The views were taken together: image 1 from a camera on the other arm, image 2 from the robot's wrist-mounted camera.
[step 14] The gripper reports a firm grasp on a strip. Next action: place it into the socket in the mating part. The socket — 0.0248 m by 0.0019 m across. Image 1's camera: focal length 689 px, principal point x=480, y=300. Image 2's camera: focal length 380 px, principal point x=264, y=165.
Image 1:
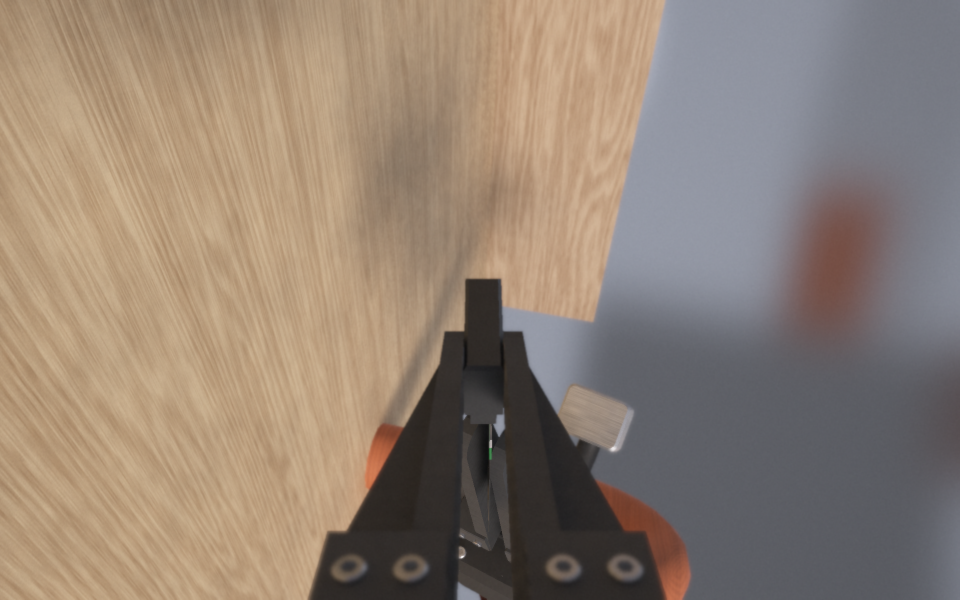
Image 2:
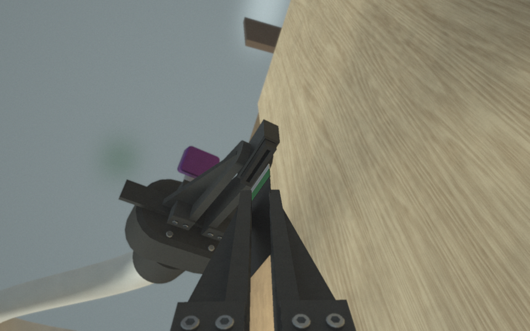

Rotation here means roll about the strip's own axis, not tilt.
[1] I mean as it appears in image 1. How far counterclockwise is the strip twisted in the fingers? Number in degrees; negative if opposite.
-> +29

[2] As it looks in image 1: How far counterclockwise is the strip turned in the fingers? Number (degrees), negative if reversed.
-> +29

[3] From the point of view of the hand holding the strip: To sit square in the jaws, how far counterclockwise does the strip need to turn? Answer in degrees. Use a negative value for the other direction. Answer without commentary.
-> +29
